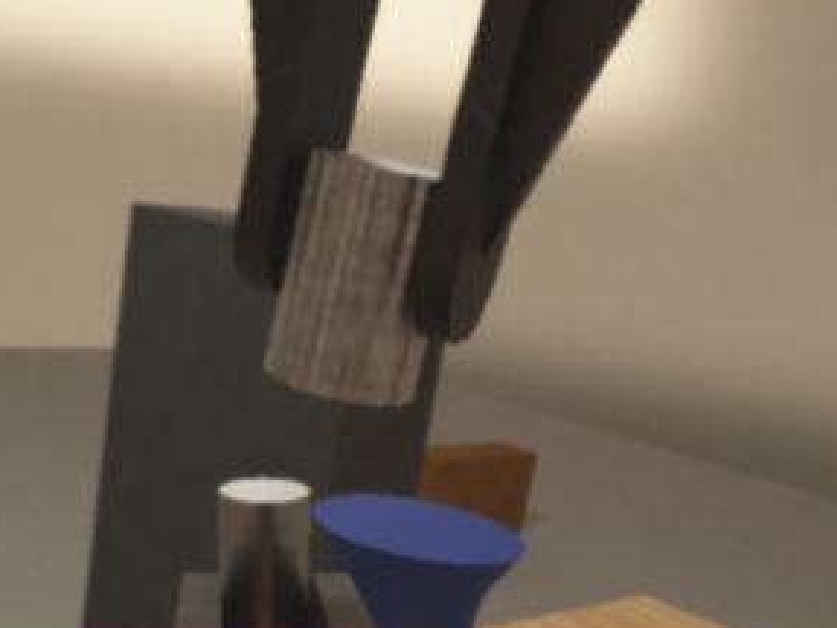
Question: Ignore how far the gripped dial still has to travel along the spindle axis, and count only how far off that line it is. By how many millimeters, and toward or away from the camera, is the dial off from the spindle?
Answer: 3.2 mm toward the camera.

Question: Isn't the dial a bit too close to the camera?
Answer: Yes

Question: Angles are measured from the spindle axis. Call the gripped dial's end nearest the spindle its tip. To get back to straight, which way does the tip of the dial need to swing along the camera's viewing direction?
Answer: Toward the camera

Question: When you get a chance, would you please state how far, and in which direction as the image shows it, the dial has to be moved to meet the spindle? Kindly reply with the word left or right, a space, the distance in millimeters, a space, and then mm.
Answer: left 6.9 mm

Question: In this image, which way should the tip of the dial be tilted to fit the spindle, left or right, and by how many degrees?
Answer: Right, 11 degrees
